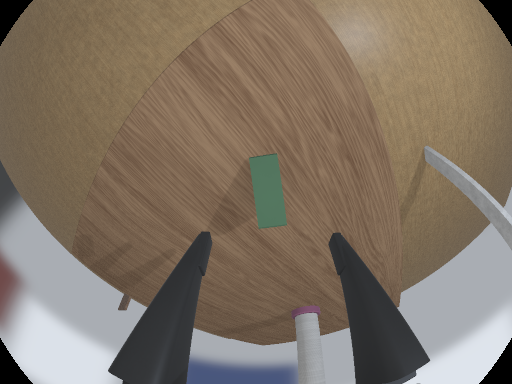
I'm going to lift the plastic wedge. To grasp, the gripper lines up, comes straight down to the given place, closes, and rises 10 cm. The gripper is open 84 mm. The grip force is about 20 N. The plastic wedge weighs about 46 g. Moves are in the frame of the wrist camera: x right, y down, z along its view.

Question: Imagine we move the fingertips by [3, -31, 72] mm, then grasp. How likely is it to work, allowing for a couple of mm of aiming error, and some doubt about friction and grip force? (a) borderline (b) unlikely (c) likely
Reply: a

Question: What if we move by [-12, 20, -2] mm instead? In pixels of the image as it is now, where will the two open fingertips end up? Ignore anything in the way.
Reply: [196, 263] and [313, 266]

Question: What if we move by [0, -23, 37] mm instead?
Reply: [220, 202] and [315, 203]
